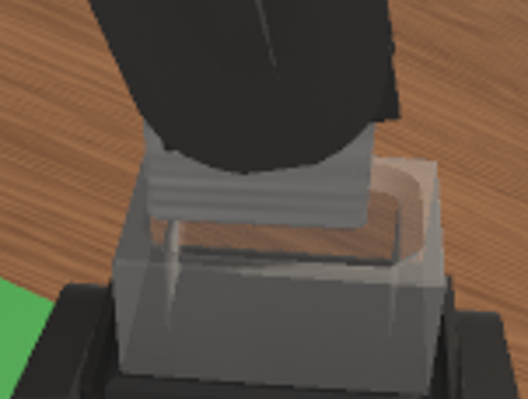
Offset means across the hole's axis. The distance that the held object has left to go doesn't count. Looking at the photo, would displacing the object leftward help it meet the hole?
No
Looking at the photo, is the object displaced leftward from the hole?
Yes
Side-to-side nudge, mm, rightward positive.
3 mm
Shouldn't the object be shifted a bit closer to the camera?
No
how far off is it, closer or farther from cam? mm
closer, 3 mm
